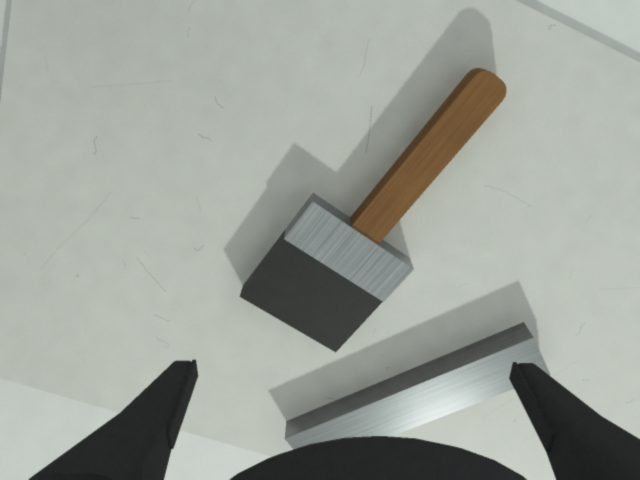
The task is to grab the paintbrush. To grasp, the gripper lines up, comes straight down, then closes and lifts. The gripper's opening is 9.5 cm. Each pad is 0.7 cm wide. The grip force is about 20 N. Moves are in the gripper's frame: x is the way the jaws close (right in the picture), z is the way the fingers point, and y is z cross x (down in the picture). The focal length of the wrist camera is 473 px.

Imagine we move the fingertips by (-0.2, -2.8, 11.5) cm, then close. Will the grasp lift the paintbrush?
No

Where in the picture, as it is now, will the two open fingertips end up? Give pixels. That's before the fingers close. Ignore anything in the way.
(242, 166) and (433, 167)

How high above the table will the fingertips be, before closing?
0.9 cm

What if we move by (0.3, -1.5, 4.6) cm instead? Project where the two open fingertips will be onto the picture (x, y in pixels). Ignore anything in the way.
(230, 253) and (482, 255)

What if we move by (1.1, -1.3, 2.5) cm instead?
(242, 287) and (522, 289)
